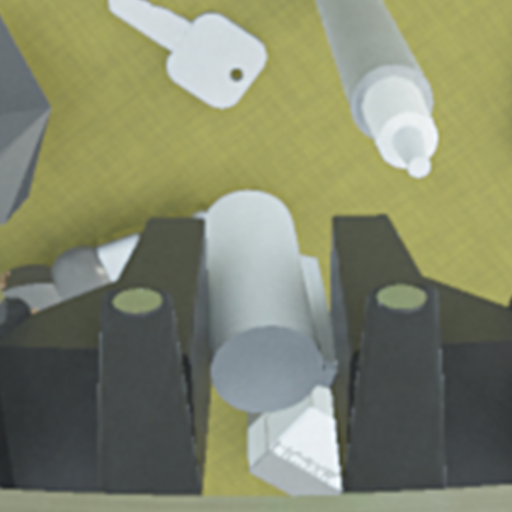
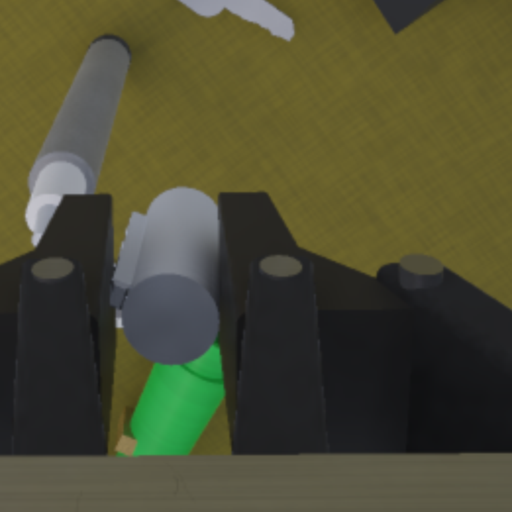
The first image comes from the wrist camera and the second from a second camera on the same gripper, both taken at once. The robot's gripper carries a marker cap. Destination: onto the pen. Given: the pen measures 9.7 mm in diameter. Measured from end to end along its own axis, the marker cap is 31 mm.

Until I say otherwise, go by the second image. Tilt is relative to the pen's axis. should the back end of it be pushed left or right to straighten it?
right

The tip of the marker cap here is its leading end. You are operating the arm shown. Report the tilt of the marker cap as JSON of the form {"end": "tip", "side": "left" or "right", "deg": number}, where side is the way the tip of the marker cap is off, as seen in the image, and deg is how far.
{"end": "tip", "side": "right", "deg": 3}

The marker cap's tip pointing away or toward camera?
away

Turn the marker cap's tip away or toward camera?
toward

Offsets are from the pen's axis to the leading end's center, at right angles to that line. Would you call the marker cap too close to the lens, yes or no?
Yes

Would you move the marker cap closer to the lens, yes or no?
No

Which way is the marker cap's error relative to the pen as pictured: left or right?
Right
